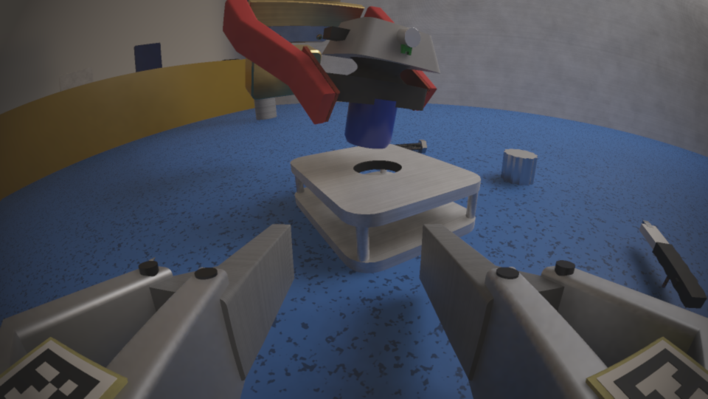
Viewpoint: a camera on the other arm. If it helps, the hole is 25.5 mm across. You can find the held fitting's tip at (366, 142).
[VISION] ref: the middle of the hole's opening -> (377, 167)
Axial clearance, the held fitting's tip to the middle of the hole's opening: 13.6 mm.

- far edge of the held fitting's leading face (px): (367, 138)
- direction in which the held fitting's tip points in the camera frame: [-0.14, 0.89, 0.43]
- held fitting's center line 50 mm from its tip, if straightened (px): (362, 47)
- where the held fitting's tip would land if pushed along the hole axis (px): (367, 167)
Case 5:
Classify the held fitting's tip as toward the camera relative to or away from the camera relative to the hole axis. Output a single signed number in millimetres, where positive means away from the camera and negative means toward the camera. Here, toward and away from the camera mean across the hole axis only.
0.2
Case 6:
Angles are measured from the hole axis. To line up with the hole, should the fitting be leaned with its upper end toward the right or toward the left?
Its upper end should be leaned toward the left.
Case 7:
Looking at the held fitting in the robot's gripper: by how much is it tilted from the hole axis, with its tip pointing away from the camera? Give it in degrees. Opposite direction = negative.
1
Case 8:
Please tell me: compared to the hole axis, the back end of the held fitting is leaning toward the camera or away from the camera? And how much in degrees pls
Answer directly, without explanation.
toward, 1°
